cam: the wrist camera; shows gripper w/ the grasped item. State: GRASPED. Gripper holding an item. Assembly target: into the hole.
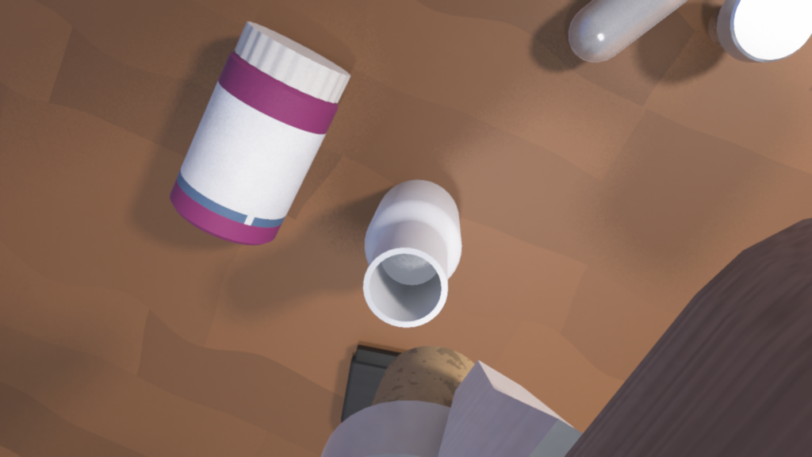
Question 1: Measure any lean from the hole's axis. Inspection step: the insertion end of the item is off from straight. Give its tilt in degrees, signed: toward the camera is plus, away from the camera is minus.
8°
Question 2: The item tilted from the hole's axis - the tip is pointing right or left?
right
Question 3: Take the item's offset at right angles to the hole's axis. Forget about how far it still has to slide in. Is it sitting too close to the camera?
Yes
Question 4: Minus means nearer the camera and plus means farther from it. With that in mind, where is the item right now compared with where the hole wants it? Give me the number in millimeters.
-8.2 mm
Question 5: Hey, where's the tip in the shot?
x=434, y=391
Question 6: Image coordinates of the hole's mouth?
x=405, y=288
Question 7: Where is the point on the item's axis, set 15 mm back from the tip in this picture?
x=425, y=445
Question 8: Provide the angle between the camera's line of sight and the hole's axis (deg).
21 deg
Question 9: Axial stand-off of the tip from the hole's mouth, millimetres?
74.9 mm
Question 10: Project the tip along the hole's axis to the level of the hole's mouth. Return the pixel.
x=438, y=267
